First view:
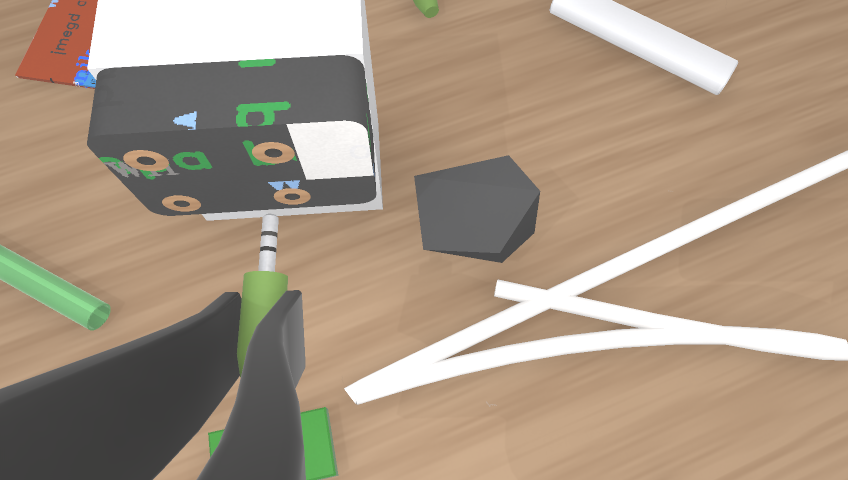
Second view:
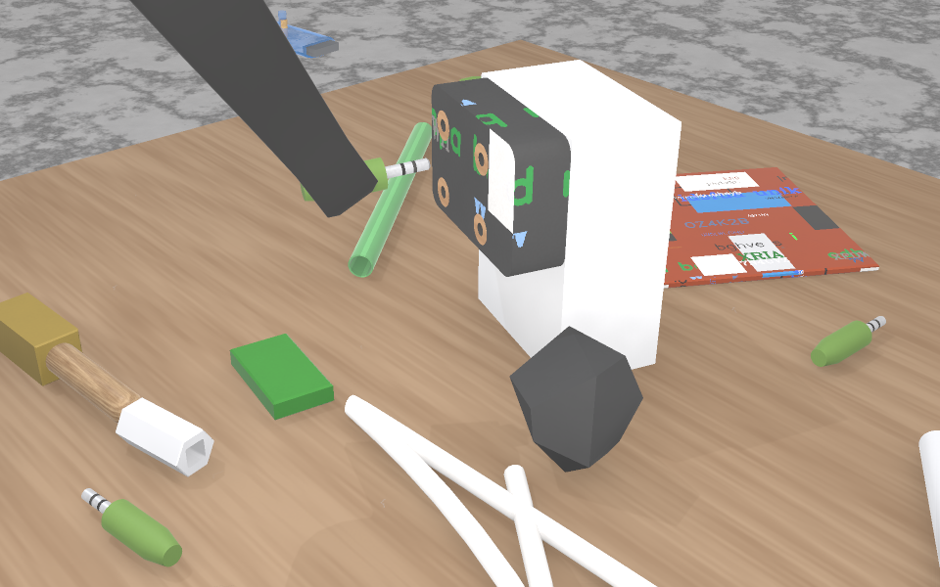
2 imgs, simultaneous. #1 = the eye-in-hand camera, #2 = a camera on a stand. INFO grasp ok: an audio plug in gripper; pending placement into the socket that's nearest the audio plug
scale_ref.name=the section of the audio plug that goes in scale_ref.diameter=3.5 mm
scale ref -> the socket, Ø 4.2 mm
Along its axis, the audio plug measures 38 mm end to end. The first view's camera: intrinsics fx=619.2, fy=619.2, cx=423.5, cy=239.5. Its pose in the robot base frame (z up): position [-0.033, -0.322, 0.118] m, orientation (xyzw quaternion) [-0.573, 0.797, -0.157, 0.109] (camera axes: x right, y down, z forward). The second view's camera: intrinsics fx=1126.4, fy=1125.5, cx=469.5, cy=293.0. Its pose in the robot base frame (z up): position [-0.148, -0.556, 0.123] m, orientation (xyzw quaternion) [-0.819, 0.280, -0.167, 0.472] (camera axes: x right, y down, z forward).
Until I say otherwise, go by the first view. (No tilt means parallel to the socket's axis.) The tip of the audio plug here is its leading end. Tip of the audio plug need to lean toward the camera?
No

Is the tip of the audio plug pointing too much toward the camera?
Yes

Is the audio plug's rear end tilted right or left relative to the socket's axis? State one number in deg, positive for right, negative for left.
-3

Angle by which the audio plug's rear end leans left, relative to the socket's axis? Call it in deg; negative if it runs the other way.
3

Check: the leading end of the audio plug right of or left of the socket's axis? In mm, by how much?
0.3 mm left

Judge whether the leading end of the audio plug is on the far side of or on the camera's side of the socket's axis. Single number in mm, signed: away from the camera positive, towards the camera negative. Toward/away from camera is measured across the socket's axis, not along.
-1.5

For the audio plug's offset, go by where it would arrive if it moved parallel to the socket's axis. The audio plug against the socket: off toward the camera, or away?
toward the camera
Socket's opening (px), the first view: (273, 153)
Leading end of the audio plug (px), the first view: (270, 215)
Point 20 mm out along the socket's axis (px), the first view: (272, 230)
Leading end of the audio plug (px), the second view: (428, 163)
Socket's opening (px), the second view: (481, 159)
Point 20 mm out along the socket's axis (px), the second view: (419, 169)
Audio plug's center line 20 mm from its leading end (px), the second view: (363, 177)
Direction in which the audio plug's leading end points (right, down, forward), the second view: [0.94, -0.23, 0.25]
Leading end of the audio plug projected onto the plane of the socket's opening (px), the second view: (481, 154)
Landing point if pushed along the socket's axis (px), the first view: (272, 149)
